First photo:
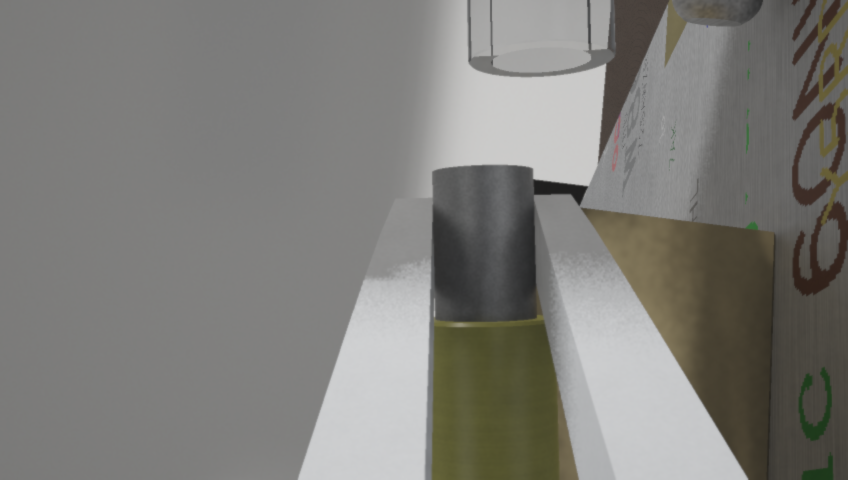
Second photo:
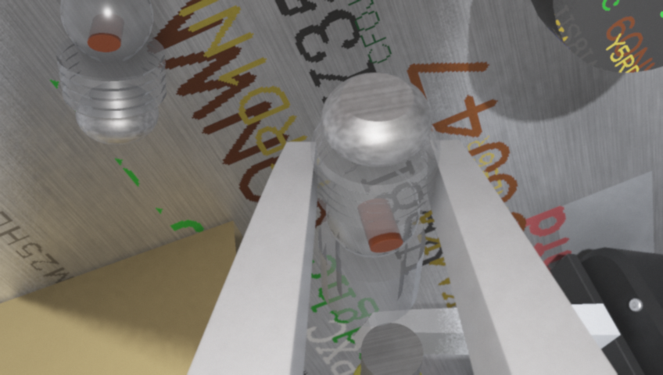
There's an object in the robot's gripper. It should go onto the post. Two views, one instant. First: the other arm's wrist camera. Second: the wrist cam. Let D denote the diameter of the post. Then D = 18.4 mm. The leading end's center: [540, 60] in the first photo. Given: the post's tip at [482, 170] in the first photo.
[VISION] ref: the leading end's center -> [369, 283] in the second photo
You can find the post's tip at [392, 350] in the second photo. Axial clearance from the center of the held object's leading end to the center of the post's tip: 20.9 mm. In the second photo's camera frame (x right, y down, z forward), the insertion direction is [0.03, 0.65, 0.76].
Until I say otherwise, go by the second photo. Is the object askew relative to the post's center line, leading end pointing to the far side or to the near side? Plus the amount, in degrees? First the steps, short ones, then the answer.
If it were straight, the object would be seen about 32° from end-on
It's seen about 32° from end-on
Its tail end leans 32 - 32 = 0°
Answer: 0°
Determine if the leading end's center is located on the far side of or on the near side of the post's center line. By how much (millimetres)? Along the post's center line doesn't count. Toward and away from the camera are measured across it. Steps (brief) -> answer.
The second photo: leading end at [369, 283], post at [392, 350]
The first photo: leading end at [540, 60], post at [482, 170]
Let g be the gap along the axis, d the offset away from the second photo's camera, and s the offset to the right in the second photo
s ≈ -7.7 mm
In the second photo it looks 17.4 mm out along the axis: 0.44 g + 0.9 d + 0.04 s = 17.4
In the first photo it looks 20.2 mm out along the axis: 0.99 g + 0.03 d + 0.11 s = 20.2
Solving: g = 21.0 mm, d = 9.4 mm
Answer: 9.4 mm to the far side
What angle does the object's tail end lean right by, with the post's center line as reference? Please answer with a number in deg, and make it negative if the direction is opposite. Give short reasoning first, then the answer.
Leading end at [369, 283]
50 mm back along its center line: [374, 163]
If it were straight, that would be at [374, 163]
The difference has a component of 0.1 px left
At about 4.53 px/mm, that's 0.1 / 4.53 = 0.0 mm
Its tail end leans asin(0.0 / 50) = 0° that way
Answer: 0
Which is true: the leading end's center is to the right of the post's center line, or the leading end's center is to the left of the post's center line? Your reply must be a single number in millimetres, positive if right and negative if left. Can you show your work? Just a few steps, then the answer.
Leading end at [369, 283], post at [392, 350]
Gap along the axis ≈ 20.9 mm
Pushed straight on, it lands at [368, 319]
Its miss has a component of 25.8 px left
Scale that way ≈ 3.33 px/mm
Offset = 25.8 / 3.33 = 7.7 mm
Answer: -7.7
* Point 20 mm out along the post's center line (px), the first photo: [479, 61]
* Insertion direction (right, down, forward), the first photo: [0.02, 1.00, -0.03]
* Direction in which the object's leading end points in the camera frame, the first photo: [0.02, 1.00, -0.03]
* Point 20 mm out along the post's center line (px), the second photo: [395, 317]
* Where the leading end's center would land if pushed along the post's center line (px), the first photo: [543, 171]
